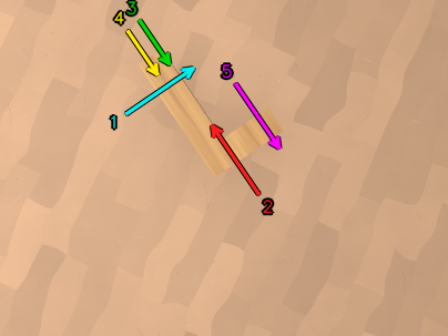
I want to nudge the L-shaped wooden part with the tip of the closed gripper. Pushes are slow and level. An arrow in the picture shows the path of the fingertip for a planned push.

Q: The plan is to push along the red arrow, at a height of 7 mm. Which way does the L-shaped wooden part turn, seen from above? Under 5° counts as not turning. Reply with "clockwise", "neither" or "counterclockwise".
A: neither
